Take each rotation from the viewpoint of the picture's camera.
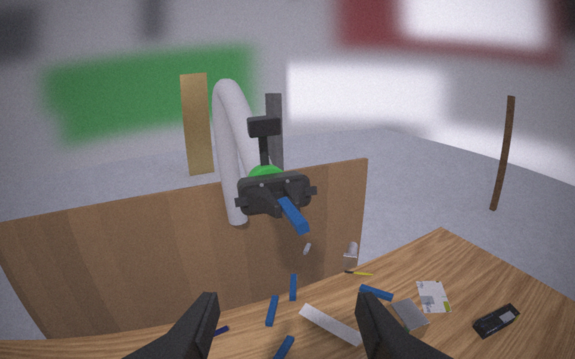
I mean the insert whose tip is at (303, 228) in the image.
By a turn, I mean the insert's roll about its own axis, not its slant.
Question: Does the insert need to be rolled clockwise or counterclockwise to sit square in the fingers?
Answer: Clockwise
